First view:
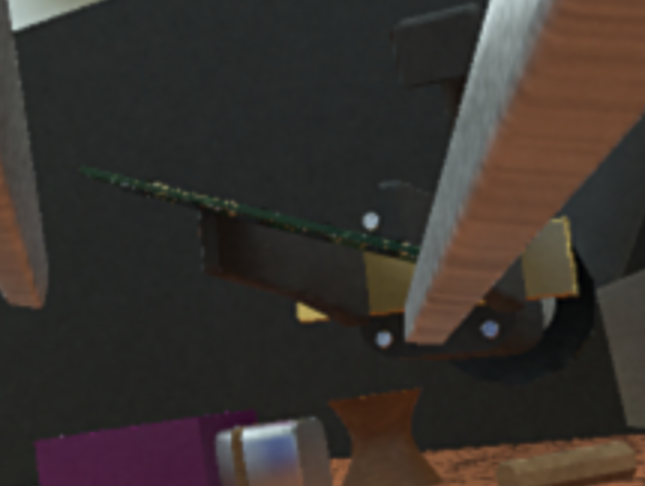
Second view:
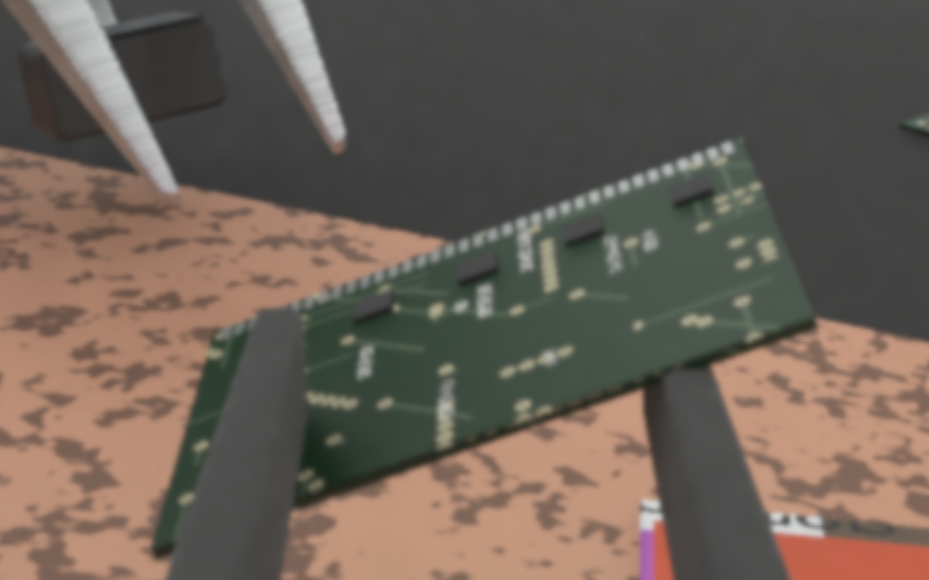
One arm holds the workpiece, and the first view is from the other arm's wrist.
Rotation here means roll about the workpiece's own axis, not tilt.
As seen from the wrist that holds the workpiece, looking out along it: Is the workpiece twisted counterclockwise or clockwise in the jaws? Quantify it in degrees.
21.1° counterclockwise
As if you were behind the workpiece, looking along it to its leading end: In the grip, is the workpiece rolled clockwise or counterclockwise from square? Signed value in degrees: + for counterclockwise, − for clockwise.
21.1
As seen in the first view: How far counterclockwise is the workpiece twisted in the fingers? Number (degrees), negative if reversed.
-21.1
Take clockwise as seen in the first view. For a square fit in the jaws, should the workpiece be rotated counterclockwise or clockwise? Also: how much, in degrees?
21.1° counterclockwise
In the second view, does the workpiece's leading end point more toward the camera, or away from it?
Away
